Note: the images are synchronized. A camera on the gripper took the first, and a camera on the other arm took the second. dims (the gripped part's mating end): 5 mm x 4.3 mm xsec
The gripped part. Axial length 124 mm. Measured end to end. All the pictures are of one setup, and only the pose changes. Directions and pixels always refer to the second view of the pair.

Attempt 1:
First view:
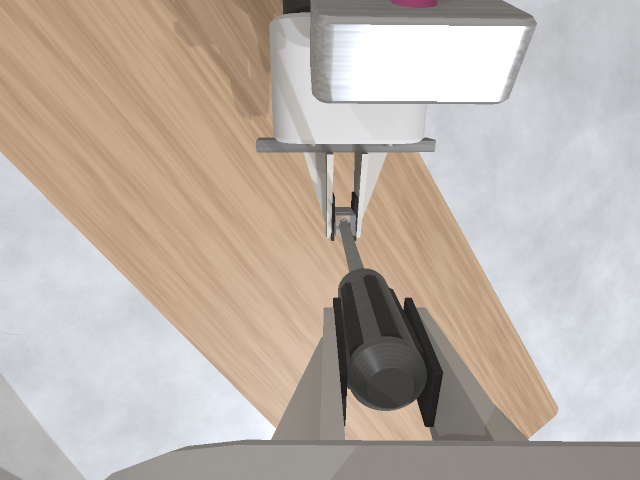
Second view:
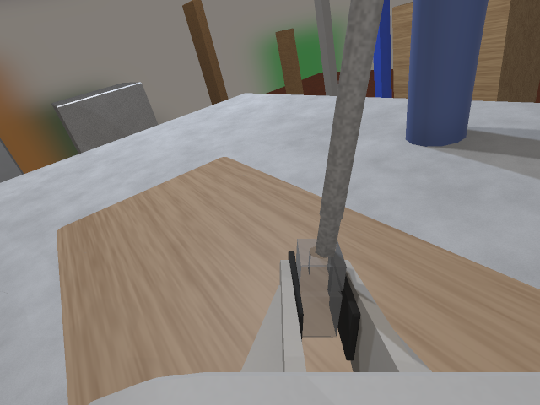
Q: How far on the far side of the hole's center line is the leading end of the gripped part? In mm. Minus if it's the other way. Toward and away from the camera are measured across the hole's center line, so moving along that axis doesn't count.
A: -0.2
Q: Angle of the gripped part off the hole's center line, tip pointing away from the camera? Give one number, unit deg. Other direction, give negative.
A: 0
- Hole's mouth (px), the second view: (320, 251)
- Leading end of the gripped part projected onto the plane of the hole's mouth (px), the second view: (324, 253)

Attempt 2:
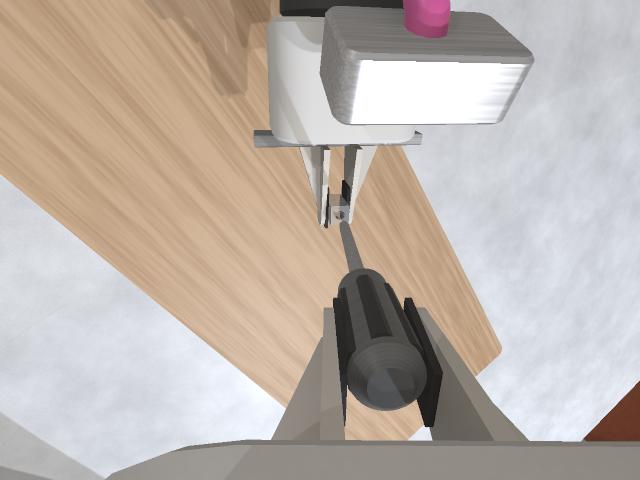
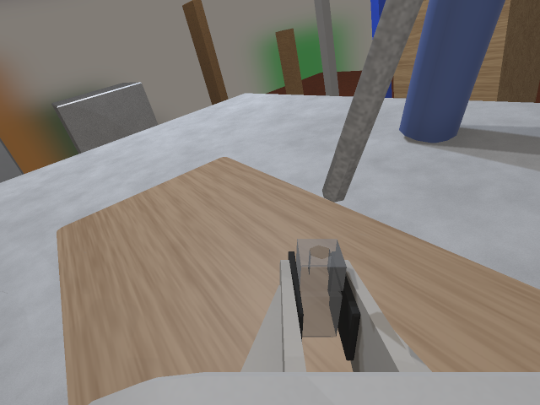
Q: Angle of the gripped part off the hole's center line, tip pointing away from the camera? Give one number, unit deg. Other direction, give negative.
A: 6
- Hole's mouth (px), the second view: (320, 251)
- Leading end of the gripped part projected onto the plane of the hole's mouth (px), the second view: (326, 252)

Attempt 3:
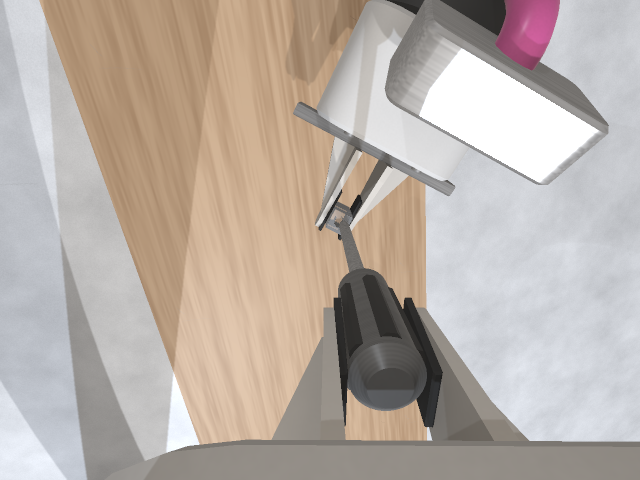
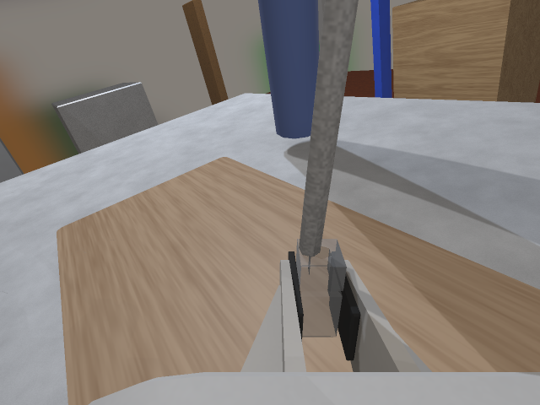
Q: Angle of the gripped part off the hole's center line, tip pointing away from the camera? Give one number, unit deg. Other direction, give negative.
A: 3
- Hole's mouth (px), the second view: (320, 251)
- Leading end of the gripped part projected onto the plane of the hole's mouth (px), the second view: (309, 251)

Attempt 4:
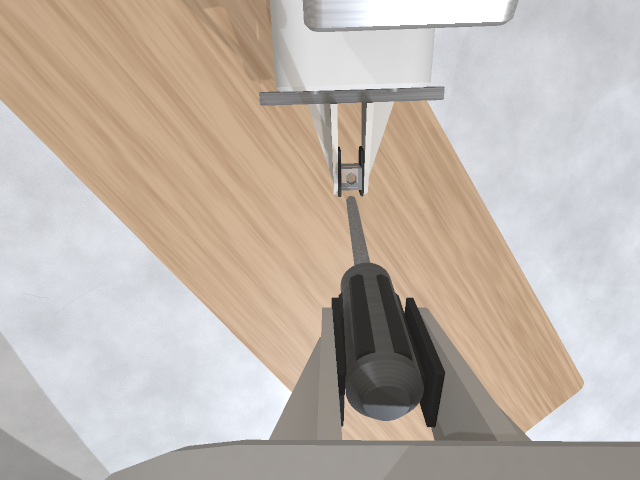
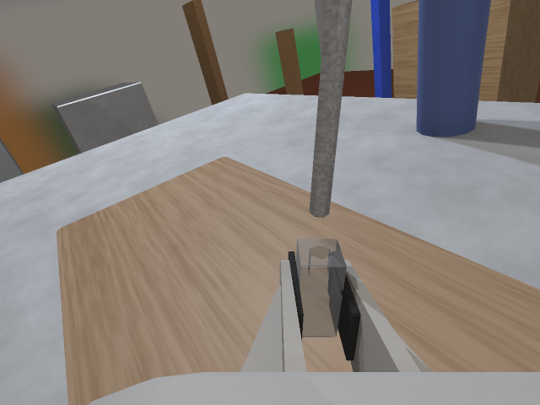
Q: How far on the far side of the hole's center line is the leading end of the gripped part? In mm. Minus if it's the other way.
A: 9.2
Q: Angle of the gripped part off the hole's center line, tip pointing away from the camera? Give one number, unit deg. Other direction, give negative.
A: -4
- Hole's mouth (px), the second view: (320, 251)
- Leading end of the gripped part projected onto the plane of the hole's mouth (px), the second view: (317, 230)
